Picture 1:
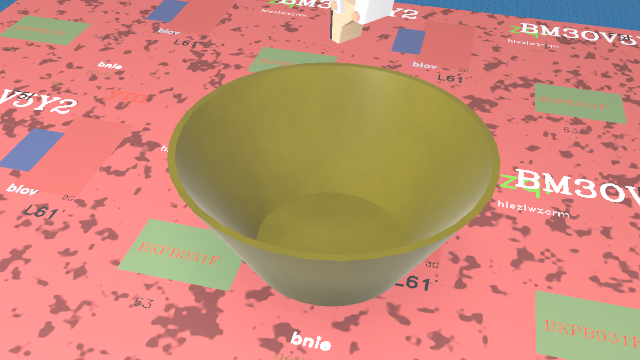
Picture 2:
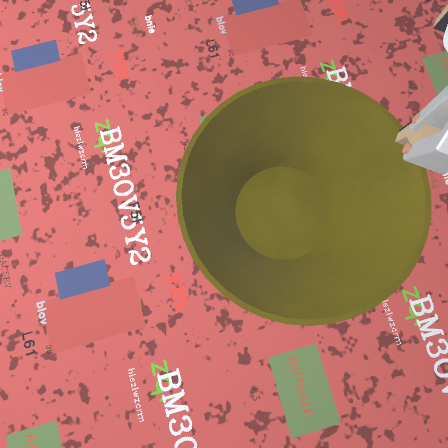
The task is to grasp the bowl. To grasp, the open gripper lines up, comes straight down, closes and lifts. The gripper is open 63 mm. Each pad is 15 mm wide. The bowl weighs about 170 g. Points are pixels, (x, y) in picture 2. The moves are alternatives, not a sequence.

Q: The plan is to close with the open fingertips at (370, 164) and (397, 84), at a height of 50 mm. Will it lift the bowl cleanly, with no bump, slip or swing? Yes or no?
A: No

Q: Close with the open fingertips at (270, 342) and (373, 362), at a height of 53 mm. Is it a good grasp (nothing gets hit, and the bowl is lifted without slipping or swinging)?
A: No.
